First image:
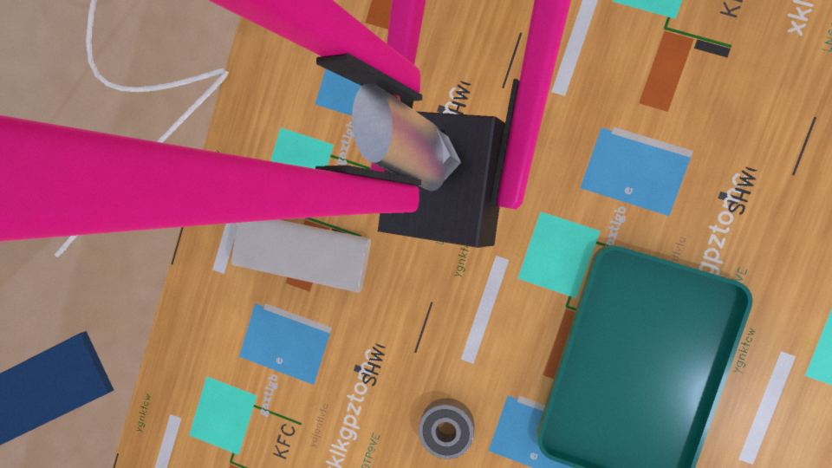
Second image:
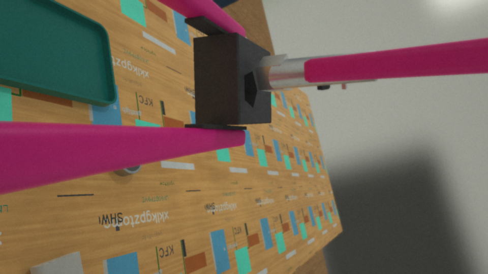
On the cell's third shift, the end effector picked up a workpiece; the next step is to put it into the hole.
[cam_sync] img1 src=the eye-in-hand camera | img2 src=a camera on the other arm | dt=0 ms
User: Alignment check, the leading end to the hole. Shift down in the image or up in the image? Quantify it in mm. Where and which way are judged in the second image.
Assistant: 4.2 mm down

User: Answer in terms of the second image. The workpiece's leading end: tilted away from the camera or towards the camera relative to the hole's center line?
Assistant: away

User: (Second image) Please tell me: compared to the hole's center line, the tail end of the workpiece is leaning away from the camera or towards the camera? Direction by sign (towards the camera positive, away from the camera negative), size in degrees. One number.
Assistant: +6

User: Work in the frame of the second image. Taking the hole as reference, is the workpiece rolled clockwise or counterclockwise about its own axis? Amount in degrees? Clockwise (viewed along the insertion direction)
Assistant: 18 degrees counterclockwise

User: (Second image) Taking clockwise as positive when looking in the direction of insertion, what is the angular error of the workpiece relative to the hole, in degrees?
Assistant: -18°

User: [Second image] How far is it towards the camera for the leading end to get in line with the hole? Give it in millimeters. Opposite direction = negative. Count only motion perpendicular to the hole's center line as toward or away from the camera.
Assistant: +3.4
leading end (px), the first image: (437, 160)
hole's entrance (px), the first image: (427, 149)
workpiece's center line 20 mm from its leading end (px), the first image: (405, 142)
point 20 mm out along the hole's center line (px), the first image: (394, 138)
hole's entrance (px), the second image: (250, 89)
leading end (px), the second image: (262, 75)
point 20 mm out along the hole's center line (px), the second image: (309, 85)
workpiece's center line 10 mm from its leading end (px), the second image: (290, 73)
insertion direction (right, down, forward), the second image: [-0.93, 0.00, 0.38]
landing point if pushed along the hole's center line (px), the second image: (253, 76)
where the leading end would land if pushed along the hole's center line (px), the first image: (442, 162)
